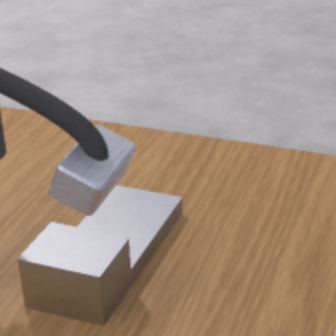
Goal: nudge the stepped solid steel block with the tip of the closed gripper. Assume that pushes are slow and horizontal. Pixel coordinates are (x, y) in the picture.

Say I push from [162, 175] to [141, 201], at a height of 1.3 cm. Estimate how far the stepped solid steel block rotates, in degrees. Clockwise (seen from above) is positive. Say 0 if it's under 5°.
0

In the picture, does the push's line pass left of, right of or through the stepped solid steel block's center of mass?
Through it

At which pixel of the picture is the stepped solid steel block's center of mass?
[98, 253]

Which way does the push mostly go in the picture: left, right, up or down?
down
